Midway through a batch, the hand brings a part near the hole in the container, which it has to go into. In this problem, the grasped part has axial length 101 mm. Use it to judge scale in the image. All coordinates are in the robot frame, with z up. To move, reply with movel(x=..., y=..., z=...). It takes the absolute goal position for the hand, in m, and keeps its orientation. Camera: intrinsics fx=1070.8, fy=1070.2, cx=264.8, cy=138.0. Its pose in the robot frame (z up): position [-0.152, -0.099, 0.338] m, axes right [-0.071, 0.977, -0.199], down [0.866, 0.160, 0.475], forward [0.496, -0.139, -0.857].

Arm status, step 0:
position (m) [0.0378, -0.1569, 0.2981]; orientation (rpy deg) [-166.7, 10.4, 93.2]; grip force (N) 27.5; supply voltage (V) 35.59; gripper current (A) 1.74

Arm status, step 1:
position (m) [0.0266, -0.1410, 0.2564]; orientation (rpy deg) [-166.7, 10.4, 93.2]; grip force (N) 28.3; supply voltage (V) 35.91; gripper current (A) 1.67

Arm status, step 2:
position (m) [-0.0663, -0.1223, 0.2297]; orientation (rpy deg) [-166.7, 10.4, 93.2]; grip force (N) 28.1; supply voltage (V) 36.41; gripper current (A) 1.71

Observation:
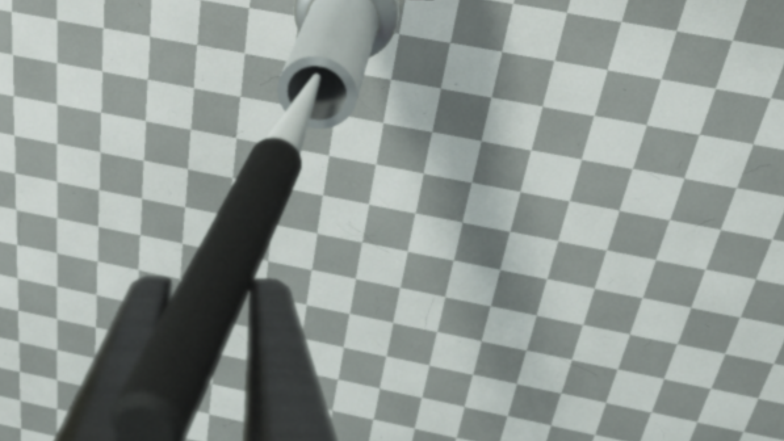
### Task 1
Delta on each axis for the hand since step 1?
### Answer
[-0.0929, 0.0187, -0.0267]
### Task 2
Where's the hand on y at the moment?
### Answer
-0.1223 m
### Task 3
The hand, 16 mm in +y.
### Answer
movel(x=-0.0663, y=-0.1063, z=0.2297)
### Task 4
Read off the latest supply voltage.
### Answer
36.41 V
